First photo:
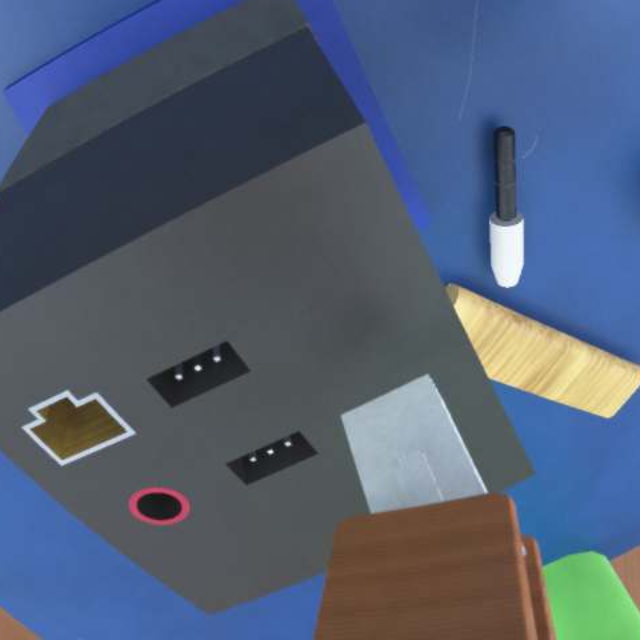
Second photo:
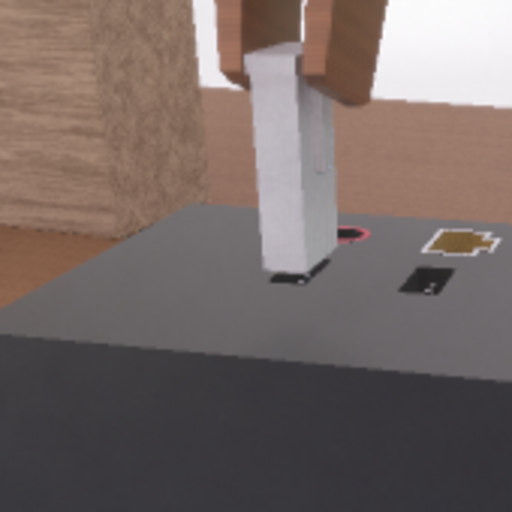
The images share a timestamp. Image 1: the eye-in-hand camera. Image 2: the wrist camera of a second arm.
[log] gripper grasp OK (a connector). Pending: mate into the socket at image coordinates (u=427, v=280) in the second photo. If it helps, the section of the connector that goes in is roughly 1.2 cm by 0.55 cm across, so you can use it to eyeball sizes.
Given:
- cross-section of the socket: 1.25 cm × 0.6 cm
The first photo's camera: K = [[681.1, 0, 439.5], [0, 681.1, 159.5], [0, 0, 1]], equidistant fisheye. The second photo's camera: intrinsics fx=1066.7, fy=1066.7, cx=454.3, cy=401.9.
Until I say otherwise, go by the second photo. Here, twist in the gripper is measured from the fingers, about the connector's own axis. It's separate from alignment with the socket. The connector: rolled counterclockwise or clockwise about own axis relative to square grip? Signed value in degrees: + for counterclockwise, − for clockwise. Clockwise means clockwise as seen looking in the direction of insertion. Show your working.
Across its tip, its midline runs from (281, 258) to (322, 261)
Square in the fingers, that would run from (281, 258) to (322, 261)
So it's rolled about 0°
Answer: 0
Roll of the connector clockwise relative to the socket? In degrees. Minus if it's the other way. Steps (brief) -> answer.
Across its tip, its midline runs from (281, 258) to (322, 261)
Matched to the socket, that would run from (281, 258) to (323, 261)
So it's rolled about 1° clockwise
Answer: 1
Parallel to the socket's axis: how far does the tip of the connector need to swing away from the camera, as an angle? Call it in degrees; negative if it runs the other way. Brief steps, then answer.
Tip at (302, 259)
20 mm back along its center line: (293, 97)
If it were straight, that would be at (293, 97)
The difference has a component of 0.0 px away from the camera
At about 1.4 px/mm, that's 0.0 / 1.4 = 0.0 mm
Its back end leans asin(0.0 / 20) = 0° that way
Answer: 0
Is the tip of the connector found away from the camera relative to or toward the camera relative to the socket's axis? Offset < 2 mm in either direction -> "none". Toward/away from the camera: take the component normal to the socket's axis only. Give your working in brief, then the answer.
The second photo: tip at (302, 259), socket at (427, 280)
The first photo: tip at (392, 406), socket at (198, 375)
Let g be the gap along the axis, d the offset away from the second photo's camera, and s the offset to the right in the second photo
s ≈ -16.9 mm
In the second photo it looks 2.6 mm out along the axis: 0.95 g + 0.31 d + 0.02 s = 2.6
In the first photo it looks 23.7 mm across the axis (right is positive): -0.67 d - 0.74 s = 23.7
Solving: g = 8.5 mm, d = -16.7 mm
Answer: toward
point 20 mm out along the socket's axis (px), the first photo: (205, 494)
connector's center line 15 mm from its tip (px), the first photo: (427, 495)
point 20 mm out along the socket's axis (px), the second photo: (427, 141)
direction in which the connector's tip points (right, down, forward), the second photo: [-0.01, 0.91, 0.42]
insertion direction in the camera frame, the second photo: [-0.01, 0.91, 0.42]
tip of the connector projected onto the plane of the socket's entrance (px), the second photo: (305, 322)
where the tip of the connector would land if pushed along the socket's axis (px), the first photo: (375, 364)
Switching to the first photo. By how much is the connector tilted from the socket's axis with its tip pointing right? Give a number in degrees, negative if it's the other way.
0
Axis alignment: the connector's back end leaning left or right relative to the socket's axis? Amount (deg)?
0°
